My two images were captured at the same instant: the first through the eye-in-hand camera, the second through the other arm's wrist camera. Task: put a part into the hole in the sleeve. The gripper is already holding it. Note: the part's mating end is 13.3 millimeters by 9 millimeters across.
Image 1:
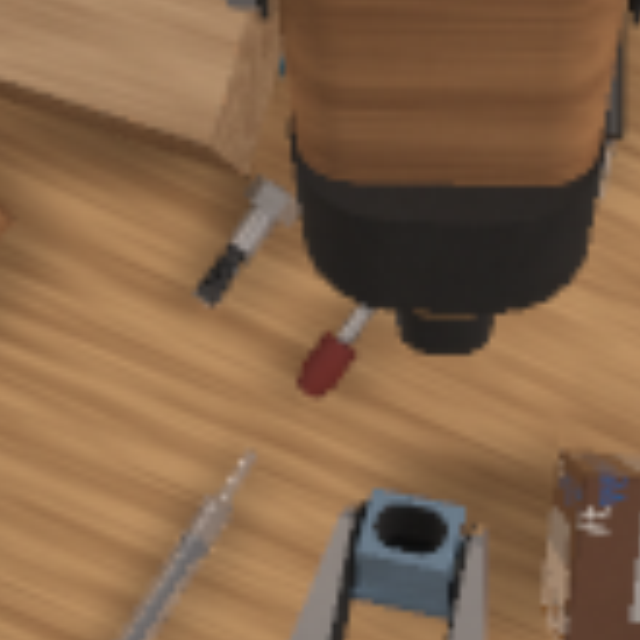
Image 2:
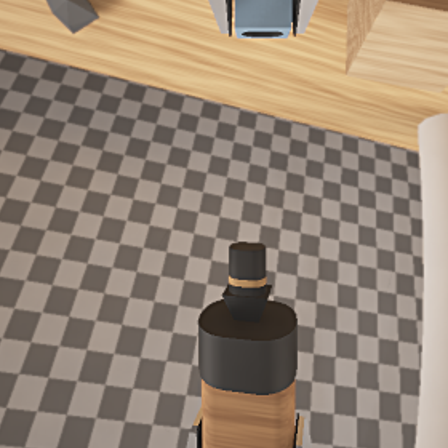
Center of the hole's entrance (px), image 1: (410, 528)
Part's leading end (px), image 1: (445, 328)
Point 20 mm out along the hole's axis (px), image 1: (410, 482)
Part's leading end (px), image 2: (247, 246)
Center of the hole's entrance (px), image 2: (262, 34)
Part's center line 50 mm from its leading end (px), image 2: (248, 383)
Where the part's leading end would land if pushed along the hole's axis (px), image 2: (246, 34)
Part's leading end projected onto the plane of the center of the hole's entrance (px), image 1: (438, 536)
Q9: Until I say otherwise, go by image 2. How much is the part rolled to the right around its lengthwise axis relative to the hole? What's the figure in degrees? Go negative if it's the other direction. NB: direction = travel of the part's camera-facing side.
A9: -10.3
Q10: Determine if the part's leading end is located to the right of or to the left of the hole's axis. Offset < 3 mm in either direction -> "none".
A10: Left
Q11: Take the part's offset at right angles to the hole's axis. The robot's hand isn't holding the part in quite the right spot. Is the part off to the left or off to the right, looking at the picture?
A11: It's off to the left.
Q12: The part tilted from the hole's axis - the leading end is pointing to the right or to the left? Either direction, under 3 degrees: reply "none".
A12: none
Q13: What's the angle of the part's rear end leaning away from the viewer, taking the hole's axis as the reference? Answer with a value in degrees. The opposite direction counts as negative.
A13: -1.2
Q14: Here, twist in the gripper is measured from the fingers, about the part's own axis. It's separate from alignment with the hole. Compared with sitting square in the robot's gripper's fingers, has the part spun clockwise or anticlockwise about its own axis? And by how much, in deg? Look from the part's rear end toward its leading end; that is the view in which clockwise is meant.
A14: Clockwise, 1.6 degrees
